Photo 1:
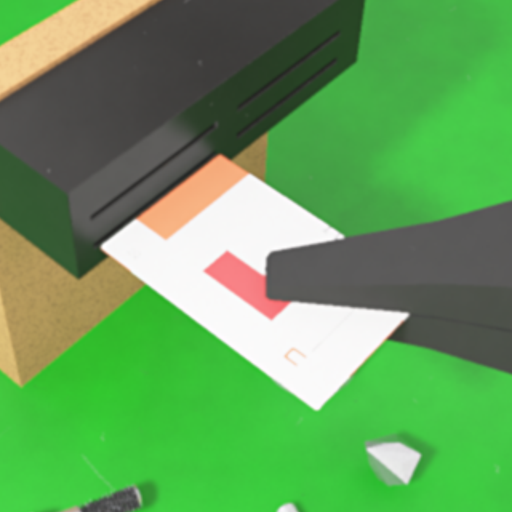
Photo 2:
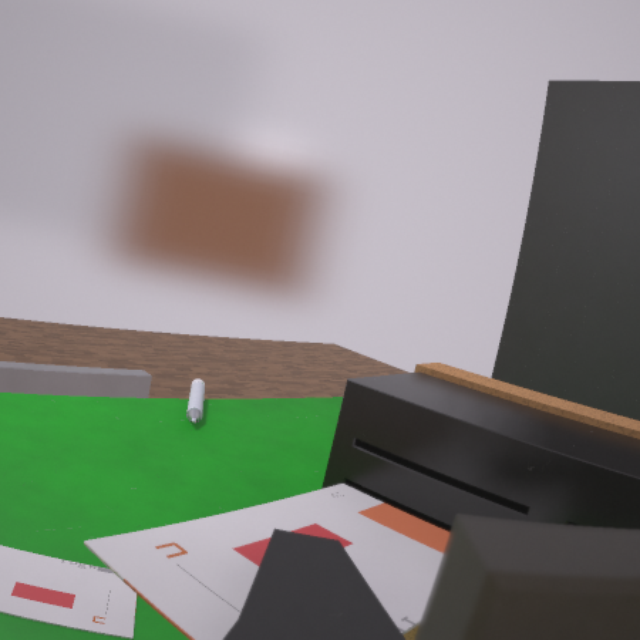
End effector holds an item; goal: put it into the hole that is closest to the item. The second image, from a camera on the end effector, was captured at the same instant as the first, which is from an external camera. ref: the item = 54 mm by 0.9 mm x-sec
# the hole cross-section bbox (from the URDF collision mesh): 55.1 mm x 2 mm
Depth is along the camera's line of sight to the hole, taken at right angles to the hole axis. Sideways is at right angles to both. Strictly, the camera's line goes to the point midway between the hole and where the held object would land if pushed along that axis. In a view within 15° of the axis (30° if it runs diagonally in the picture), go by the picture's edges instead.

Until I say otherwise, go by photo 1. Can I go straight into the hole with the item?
Yes. It's lined up and straight, so push it straight in.
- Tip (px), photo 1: [162, 199]
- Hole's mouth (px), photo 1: [158, 197]
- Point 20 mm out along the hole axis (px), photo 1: [203, 229]
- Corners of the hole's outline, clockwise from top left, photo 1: [95, 243], [215, 151], [215, 155], [96, 247]
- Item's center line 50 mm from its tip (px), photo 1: [281, 282]
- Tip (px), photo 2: [420, 520]
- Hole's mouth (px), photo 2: [422, 518]
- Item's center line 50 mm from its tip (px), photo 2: [301, 570]
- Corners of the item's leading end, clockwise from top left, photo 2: [347, 484], [504, 554], [503, 557], [346, 487]
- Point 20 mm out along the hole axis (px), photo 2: [383, 536]
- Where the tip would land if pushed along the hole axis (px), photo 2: [423, 519]
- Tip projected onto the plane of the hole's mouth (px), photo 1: [158, 196]
